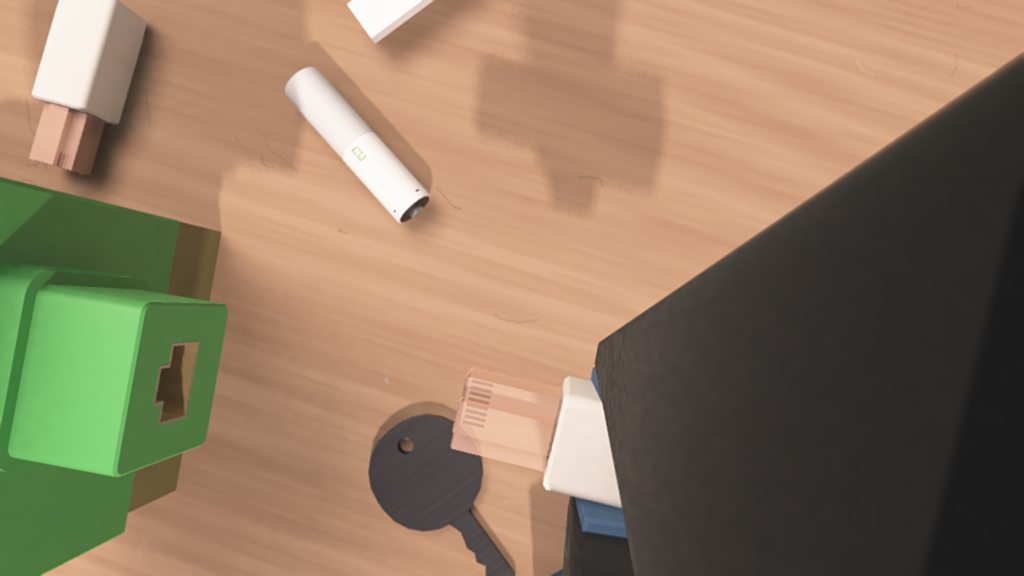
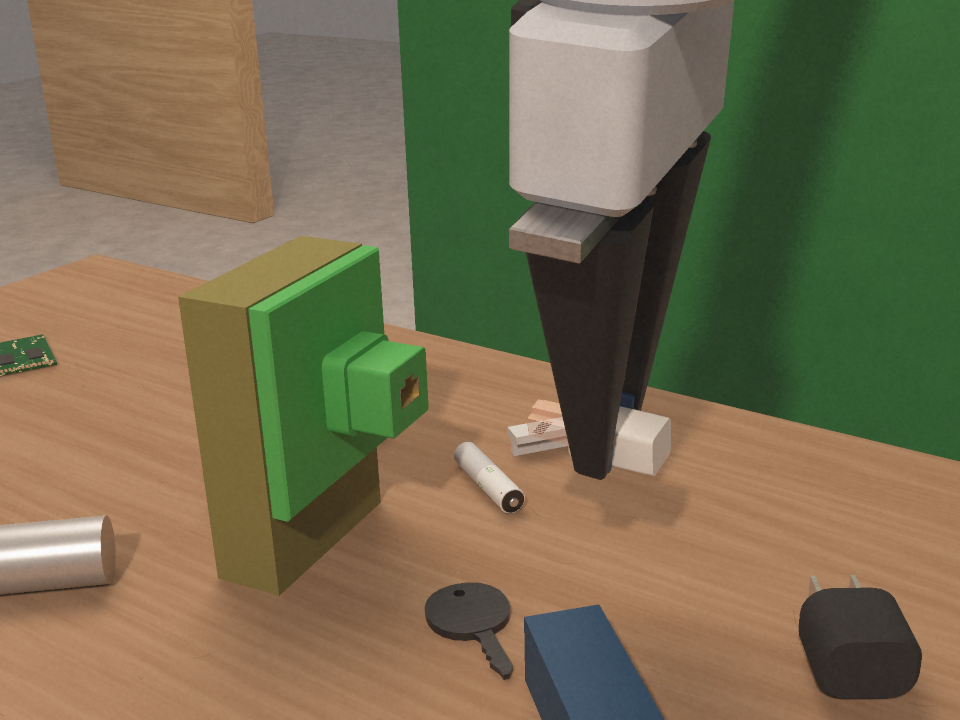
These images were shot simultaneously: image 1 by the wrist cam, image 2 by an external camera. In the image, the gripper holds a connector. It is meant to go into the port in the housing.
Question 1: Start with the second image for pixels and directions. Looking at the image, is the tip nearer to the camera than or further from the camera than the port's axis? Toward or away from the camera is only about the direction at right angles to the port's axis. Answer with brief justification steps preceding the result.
The second image: tip at [535, 417], port at [409, 392]
The first image: tip at [461, 406], port at [179, 381]
Let g be the gap along the axis, d the offset away from the second image's camera, and s the offset downward in the second image
s ≈ 0.4 mm
In the second image it looks 41.5 mm out along the axis: 0.89 g + 0.46 d = 41.5
In the first image it looks -3.9 mm across the axis (down is positive): -0.96 d + 0.29 s = -3.9
Solving: g = 44.5 mm, d = 4.2 mm
So: Further
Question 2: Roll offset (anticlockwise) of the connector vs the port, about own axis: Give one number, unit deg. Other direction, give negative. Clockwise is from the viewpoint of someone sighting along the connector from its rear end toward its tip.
8
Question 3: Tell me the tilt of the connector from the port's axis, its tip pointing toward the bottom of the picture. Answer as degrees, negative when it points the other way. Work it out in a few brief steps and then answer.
Tip at [535, 417]
30 mm back along its center line: [621, 437]
If it were straight, that would be at [623, 433]
The difference has a component of 3.9 px toward the bottom of the picture
At about 3.2 px/mm, that's 3.9 / 3.2 = 1.2 mm
Its rear end leans asin(1.2 / 30) = 2° that way, so its tip points toward the top of the picture
So: -2
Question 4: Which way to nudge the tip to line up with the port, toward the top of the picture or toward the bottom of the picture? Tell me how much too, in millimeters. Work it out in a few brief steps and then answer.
Tip at [535, 417], port at [409, 392]
Gap along the axis ≈ 44.7 mm
Pushed straight in, it lands at [415, 394]
Its miss has a component of 1.1 px toward the bottom of the picture
Scale that way ≈ 2.96 px/mm
Offset = 1.1 / 2.96 = 0.4 mm
So: Up, 0.4 mm
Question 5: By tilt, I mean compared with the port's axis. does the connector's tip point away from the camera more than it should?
yes
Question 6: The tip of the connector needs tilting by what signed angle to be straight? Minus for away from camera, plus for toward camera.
+3°
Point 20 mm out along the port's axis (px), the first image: [300, 403]
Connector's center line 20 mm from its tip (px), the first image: [585, 436]
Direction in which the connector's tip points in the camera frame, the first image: [-0.97, -0.23, 0.06]
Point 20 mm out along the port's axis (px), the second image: [462, 402]
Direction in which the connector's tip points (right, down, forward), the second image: [-0.86, -0.19, 0.47]
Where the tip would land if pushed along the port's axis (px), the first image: [191, 358]
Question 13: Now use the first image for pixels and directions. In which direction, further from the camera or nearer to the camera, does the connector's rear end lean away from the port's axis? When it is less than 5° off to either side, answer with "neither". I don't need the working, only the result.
neither
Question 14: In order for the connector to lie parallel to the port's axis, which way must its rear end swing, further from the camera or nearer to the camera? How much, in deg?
Nearer, 1°
